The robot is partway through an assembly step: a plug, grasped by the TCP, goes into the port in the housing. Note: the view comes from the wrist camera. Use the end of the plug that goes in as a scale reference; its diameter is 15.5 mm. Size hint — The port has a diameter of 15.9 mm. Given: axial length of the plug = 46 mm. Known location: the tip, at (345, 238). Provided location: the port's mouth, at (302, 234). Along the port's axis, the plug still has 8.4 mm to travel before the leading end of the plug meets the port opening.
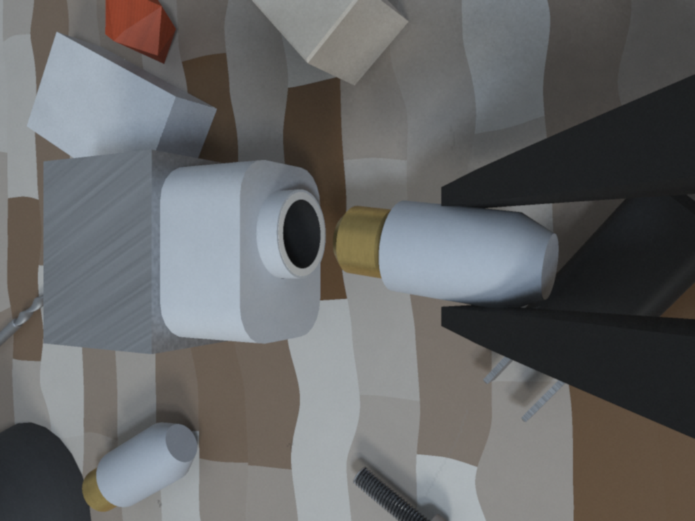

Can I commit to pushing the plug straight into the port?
No. Swing the plug's rear end 8° toward the top of the picture, pivoting on its tip. Shift the plug 0.1 cm toward the top of the picture and 0.5 cm nearer to the camera. Then guide it straight in.
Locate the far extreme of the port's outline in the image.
(320, 233)
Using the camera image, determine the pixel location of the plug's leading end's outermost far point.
(356, 238)
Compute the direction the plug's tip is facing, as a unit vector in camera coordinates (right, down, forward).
[-0.86, -0.13, 0.49]
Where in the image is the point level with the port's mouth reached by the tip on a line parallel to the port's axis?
(314, 238)
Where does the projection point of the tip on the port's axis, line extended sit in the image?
(334, 233)
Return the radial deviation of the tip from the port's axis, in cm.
0.5 cm
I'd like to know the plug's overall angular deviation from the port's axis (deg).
8°
